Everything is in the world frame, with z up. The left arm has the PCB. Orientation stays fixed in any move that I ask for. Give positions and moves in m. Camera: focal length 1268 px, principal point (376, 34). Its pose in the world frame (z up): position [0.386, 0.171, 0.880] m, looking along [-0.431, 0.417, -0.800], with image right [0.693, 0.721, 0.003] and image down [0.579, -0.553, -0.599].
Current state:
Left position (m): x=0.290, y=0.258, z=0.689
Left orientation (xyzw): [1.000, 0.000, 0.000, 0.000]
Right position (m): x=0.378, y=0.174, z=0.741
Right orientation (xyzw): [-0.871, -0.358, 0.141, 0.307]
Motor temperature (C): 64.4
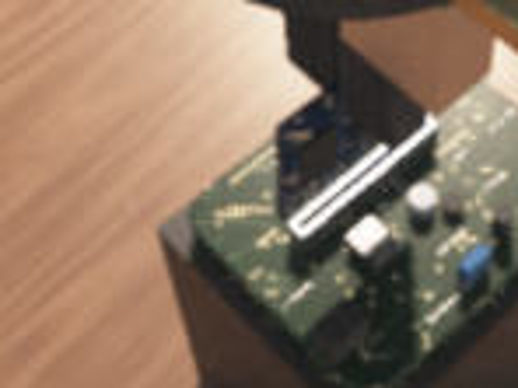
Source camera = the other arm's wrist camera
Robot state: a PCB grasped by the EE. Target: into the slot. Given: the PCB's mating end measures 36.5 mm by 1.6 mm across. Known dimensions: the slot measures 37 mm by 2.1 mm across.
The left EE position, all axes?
x=0.290, y=0.258, z=0.689

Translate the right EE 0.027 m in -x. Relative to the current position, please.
x=-0.027, y=0.000, z=0.000
